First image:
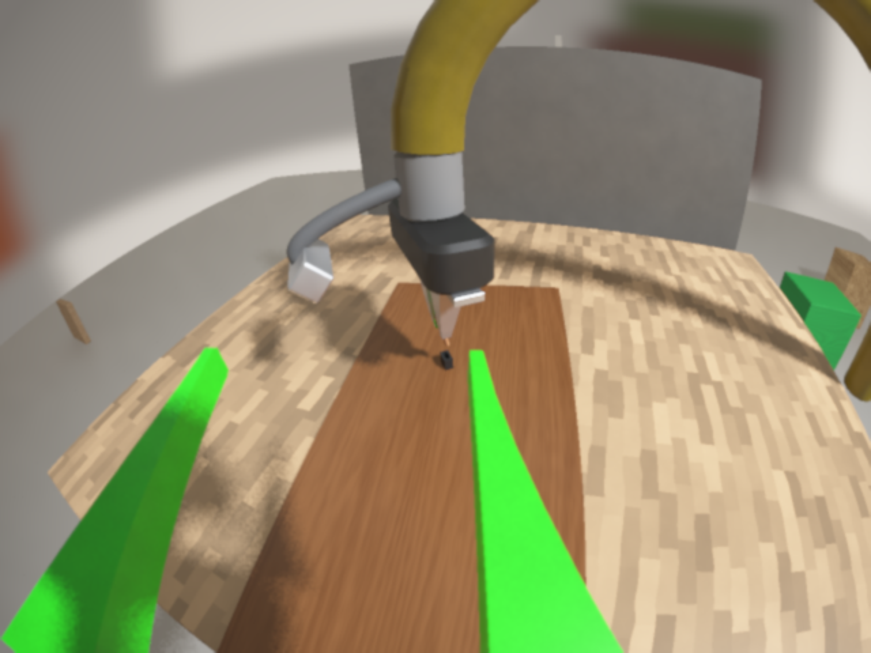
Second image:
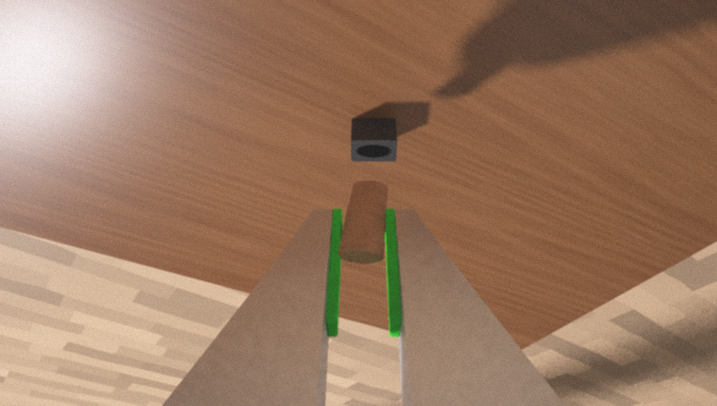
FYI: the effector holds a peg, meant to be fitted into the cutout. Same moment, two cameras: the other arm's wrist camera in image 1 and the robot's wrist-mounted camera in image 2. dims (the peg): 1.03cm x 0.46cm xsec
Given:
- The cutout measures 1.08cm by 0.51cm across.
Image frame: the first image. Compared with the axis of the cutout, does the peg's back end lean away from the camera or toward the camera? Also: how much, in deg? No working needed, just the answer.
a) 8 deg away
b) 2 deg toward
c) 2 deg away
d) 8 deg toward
d
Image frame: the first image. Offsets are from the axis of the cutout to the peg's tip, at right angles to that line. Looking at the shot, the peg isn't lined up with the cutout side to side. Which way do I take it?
Left
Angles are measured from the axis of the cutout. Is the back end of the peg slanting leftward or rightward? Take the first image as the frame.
It slants leftward.
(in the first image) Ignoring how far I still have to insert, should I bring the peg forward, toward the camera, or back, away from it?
I should bring it back.
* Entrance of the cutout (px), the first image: (446, 355)
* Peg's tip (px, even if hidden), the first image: (446, 342)
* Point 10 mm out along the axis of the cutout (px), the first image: (445, 346)
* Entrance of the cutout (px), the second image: (373, 151)
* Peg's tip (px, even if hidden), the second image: (369, 186)
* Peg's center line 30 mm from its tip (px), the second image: (360, 254)
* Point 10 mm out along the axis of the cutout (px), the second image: (374, 173)
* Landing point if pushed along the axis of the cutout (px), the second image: (369, 152)
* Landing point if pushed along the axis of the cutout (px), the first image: (447, 355)
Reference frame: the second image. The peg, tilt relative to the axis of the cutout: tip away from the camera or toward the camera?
Away
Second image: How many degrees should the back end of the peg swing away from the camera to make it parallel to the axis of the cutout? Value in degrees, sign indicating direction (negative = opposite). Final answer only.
13
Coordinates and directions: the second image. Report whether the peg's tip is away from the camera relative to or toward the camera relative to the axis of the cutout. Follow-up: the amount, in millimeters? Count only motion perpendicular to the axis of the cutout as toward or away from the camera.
Away, 0.6 mm
